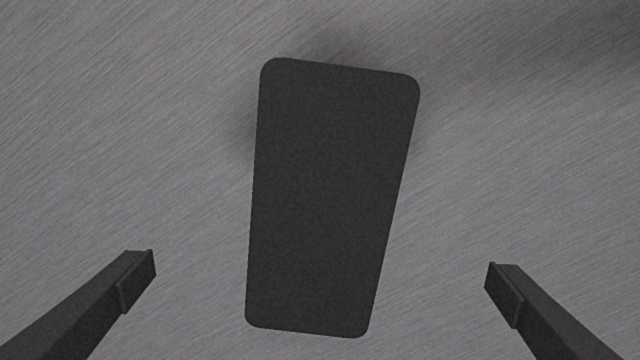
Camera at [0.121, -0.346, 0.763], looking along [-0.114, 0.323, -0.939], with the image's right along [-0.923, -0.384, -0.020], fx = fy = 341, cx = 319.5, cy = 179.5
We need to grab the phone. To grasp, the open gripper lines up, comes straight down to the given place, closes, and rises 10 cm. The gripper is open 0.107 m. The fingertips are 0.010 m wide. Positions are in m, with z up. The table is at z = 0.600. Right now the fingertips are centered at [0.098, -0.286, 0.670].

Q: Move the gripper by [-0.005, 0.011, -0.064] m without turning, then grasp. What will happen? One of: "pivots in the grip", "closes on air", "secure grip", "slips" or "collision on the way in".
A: secure grip
